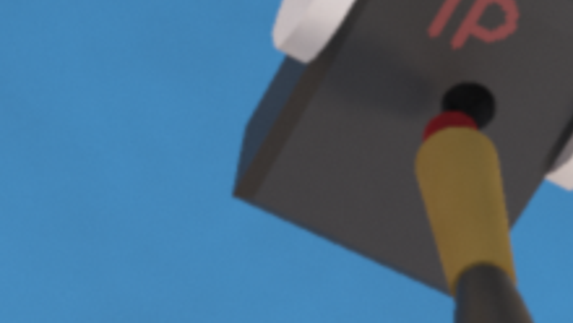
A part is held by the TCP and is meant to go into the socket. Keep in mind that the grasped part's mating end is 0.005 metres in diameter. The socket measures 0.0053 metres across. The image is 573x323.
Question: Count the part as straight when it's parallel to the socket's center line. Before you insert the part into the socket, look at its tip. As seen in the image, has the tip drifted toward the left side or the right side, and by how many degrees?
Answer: The left side, 5 degrees
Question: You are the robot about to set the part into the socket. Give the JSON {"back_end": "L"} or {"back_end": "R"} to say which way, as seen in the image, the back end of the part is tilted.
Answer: {"back_end": "R"}
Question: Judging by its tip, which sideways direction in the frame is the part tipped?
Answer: Left
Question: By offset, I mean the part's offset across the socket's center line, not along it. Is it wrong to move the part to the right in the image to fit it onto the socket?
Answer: No
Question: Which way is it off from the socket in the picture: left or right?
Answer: Left
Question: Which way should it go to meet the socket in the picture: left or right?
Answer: Right
